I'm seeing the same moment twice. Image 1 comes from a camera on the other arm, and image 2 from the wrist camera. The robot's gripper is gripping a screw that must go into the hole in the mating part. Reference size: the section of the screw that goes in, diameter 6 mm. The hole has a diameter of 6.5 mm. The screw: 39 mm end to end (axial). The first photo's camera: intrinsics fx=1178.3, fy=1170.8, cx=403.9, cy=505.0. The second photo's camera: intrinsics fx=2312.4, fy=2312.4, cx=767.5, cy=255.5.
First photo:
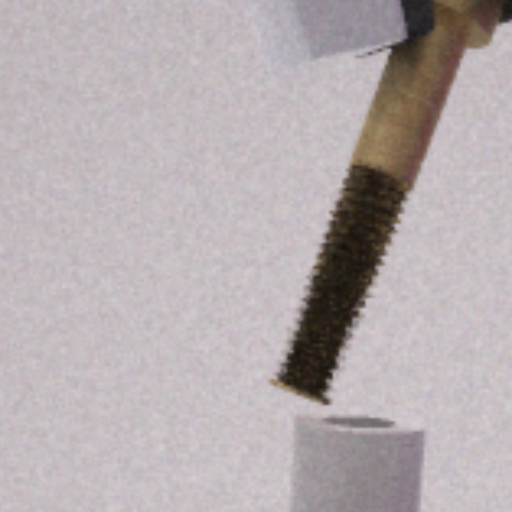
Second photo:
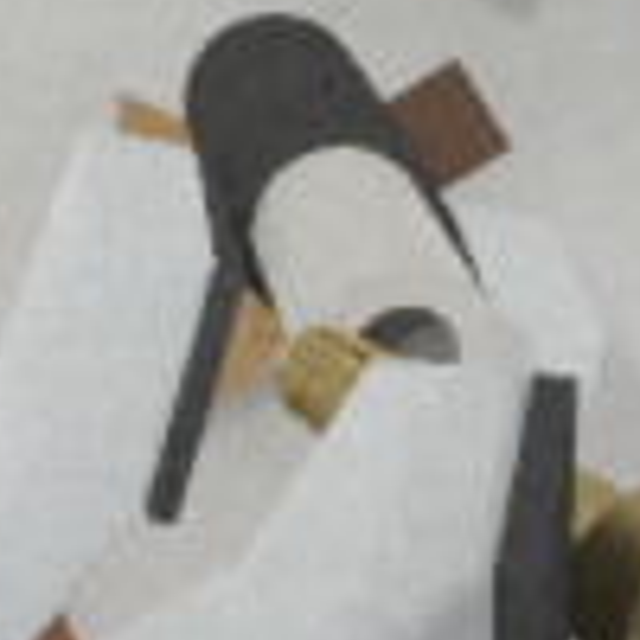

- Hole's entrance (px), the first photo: (359, 421)
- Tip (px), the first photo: (299, 394)
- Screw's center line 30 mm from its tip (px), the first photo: (424, 60)
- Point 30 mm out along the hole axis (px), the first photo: (382, 60)
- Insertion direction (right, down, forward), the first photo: [-0.07, 0.97, 0.22]
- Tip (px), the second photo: (318, 372)
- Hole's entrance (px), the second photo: (405, 357)
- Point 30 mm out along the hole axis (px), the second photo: (521, 584)
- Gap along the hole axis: 2 mm
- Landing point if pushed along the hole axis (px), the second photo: (312, 358)
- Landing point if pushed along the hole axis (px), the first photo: (297, 419)
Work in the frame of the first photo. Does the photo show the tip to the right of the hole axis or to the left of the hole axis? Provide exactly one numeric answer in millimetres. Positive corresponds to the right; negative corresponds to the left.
-5
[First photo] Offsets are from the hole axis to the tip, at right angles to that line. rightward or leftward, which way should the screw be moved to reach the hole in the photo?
rightward
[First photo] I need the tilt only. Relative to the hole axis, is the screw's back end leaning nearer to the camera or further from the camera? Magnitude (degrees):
Further, 7°
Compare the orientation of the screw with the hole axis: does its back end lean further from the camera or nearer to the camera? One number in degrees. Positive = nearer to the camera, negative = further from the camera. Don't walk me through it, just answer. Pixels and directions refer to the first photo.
-7
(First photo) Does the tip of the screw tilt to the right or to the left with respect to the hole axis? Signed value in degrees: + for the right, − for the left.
-17
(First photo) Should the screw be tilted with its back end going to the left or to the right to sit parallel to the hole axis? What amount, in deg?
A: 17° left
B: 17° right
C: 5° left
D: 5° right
A
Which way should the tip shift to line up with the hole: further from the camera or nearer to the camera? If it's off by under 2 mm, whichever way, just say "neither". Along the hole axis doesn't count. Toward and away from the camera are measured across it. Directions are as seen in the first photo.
neither
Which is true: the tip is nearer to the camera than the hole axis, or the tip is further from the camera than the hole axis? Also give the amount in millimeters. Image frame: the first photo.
Nearer, 1 mm
